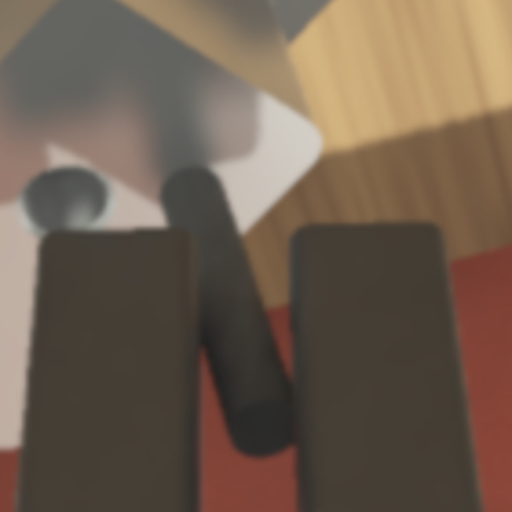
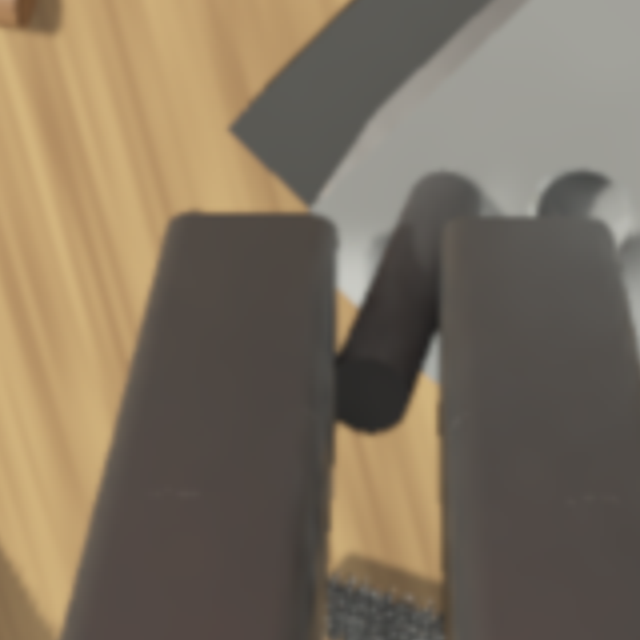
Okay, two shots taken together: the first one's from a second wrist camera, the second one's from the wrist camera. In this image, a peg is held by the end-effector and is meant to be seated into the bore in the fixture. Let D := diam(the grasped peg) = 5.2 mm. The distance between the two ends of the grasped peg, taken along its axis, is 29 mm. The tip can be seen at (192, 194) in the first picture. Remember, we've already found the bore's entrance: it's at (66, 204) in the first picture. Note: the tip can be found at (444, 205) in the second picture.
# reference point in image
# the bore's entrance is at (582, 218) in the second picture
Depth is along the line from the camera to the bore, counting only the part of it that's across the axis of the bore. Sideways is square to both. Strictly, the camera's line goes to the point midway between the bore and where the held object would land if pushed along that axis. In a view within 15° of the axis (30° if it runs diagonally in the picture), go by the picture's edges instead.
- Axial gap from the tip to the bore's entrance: 0.4 mm
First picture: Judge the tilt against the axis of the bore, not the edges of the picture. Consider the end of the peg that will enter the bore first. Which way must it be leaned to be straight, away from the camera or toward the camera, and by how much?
Toward the camera, 5°
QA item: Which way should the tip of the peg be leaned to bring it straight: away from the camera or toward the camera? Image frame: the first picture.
The tip should be leaned 5° toward the camera.
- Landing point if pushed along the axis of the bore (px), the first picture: (191, 191)
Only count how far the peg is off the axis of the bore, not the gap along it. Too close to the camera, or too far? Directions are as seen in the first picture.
Too far.
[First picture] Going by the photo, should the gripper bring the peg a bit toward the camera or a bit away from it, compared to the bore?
A bit toward the camera, 1.6 mm.
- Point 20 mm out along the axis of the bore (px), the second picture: (549, 320)
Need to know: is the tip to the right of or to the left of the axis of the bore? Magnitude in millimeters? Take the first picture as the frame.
9.5 mm right
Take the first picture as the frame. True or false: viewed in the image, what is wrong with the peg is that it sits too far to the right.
True
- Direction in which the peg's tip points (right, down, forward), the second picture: [0.17, -0.41, 0.90]
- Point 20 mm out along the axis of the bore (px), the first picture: (105, 384)
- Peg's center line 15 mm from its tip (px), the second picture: (407, 297)
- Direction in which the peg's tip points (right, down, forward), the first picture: [-0.24, -0.61, 0.75]
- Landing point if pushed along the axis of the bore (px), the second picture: (445, 203)
